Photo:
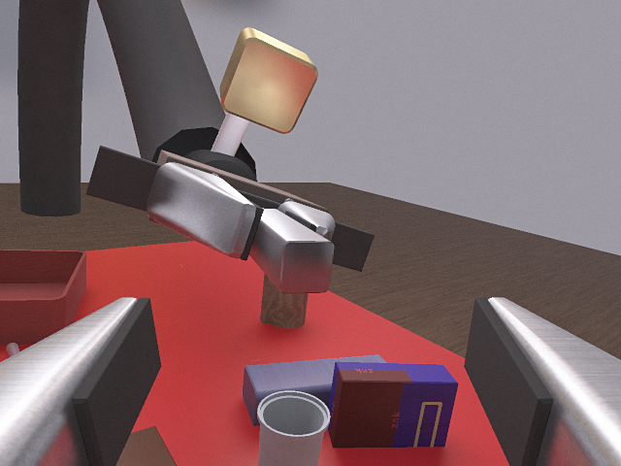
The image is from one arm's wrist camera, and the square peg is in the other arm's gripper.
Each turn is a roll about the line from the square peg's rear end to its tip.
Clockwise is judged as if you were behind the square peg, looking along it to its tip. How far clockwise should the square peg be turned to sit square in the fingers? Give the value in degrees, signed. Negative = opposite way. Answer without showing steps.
-15
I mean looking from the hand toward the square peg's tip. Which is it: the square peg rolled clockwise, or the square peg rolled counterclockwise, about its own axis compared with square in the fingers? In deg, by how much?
Clockwise, 15 deg
